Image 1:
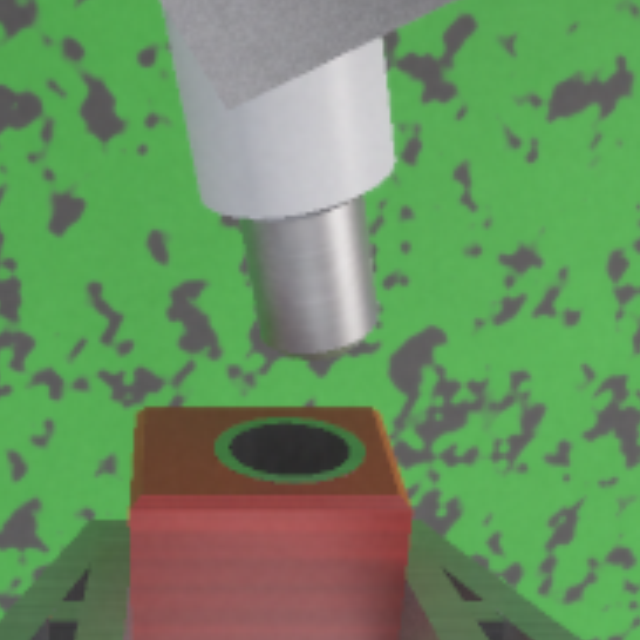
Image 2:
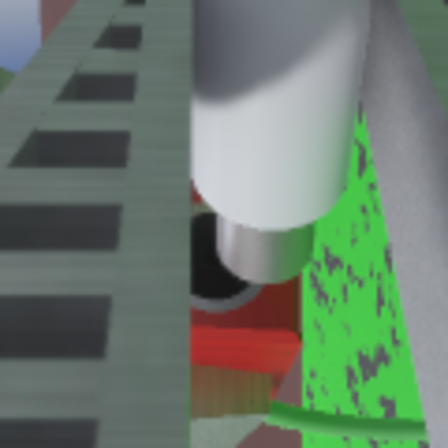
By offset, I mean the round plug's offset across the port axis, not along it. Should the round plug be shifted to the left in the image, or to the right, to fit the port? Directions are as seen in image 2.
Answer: It should be shifted to the left.

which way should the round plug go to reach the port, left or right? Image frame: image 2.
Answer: left

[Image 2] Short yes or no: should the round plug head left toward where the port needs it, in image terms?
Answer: Yes

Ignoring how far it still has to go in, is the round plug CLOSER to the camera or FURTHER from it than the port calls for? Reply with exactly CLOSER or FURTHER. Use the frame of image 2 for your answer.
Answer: CLOSER

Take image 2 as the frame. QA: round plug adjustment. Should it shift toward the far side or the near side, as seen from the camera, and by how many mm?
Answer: Far side, 1.2 mm

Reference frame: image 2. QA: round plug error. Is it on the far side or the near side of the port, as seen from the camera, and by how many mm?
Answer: Near side, 1.2 mm

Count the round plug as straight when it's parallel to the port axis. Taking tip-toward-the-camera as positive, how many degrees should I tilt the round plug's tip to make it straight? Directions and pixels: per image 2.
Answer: -10 degrees

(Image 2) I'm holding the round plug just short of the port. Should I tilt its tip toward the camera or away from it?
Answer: Away from the camera.

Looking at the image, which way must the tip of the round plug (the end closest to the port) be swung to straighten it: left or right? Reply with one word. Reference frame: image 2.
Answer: left
